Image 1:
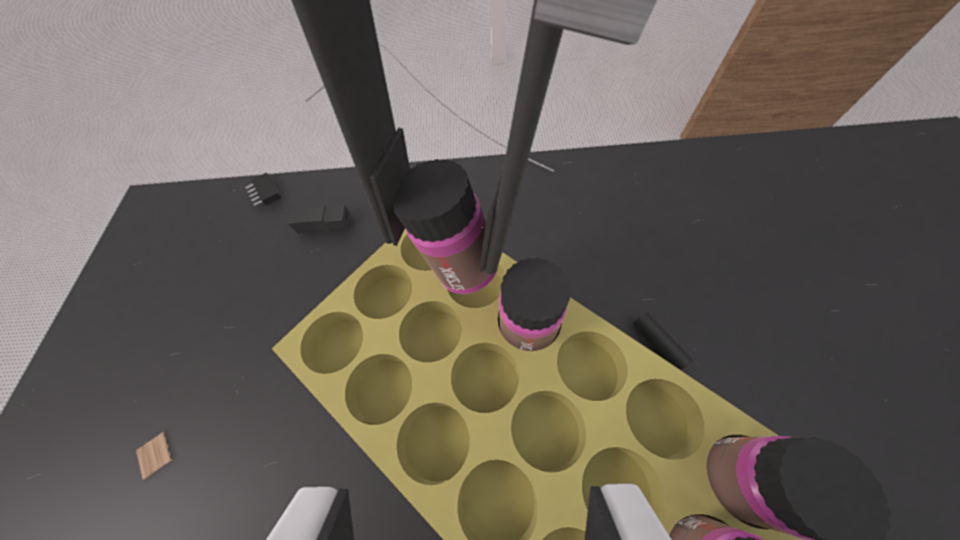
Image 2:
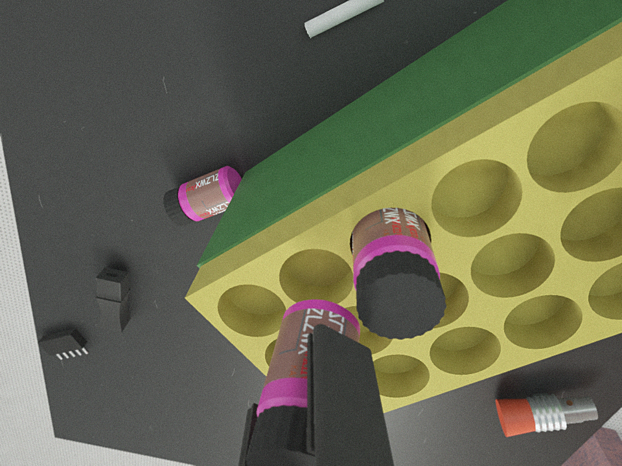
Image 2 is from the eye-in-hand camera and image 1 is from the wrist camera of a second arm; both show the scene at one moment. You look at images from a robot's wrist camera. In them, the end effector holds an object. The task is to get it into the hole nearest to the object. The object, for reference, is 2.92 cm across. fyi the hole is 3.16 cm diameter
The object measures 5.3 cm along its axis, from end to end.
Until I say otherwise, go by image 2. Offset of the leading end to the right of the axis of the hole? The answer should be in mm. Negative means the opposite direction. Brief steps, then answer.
Leading end at (322, 321), hole at (316, 279)
Gap along the axis ≈ 22.2 mm
Pushed straight in, it lands at (324, 284)
Its miss has a component of 8.8 px right
Scale that way ≈ 2.37 px/mm
Offset = 8.8 / 2.37 = 3.7 mm
Final answer: 3.7
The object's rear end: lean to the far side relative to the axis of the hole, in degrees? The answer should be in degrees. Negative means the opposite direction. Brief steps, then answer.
Leading end at (322, 321)
50 mm back along its center line: (295, 460)
If it were straight, that would be at (312, 450)
The difference has a component of 15.1 px to the far side
At about 2.01 px/mm, that's 15.1 / 2.01 = 7.5 mm
Its rear end leans asin(7.5 / 50) = 9° that way, so its leading end points to the near side
Final answer: 9
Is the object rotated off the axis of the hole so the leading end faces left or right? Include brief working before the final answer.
Leading end at (322, 321)
50 mm back along its center line: (295, 460)
If it were straight, that would be at (312, 450)
The difference has a component of 16.4 px left
At about 3.57 px/mm, that's 16.4 / 3.57 = 4.6 mm
Its rear end leans asin(4.6 / 50) = 5° that way, so its leading end points right
Final answer: right
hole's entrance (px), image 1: (475, 280)
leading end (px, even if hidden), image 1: (468, 267)
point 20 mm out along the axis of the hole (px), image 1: (472, 262)
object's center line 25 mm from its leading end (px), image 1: (452, 236)
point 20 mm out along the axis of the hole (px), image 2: (312, 312)
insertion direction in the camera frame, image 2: [0.07, -0.52, 0.85]
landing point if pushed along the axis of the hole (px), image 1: (472, 287)
